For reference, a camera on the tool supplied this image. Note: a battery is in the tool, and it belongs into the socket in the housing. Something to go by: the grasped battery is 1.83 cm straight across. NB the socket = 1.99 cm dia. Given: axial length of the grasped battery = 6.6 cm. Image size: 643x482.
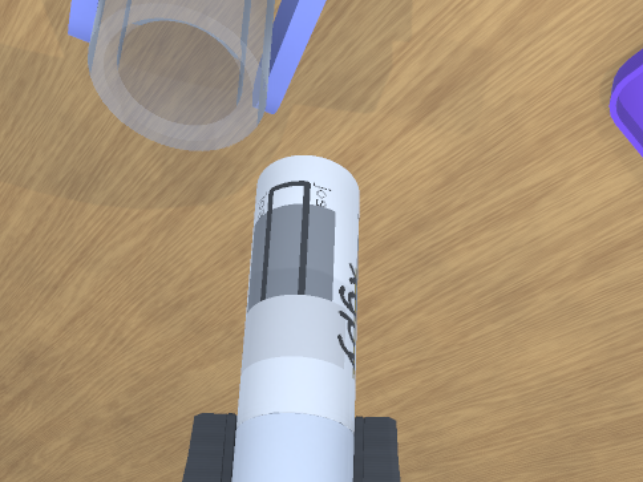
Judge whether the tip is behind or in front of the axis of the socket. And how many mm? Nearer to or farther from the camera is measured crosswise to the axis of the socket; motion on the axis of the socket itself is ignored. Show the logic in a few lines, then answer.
Tip at x=308, y=191, socket at x=179, y=85
Gap along the axis ≈ 7.2 mm
Pushed straight in, it lands at x=310, y=160
Its miss has a component of 49.6 px away from the viewer
Scale that way ≈ 4.49 px/mm
Offset = 49.6 / 4.49 = 11.0 mm
So: Behind, 11.0 mm

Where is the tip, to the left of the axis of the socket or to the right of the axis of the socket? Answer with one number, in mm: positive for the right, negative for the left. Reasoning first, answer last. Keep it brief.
Tip at x=308, y=191, socket at x=179, y=85
Gap along the axis ≈ 7.2 mm
Pushed straight in, it lands at x=310, y=160
Its miss has a component of 137.1 px to the right
Scale that way ≈ 5.95 px/mm
Offset = 137.1 / 5.95 = 23.0 mm
So: 23.0

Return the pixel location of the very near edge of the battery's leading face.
x=316, y=154

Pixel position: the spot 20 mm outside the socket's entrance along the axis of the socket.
x=165, y=183

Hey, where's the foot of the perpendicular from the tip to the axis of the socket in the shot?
x=174, y=119

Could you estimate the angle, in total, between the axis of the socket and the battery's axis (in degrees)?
0 deg
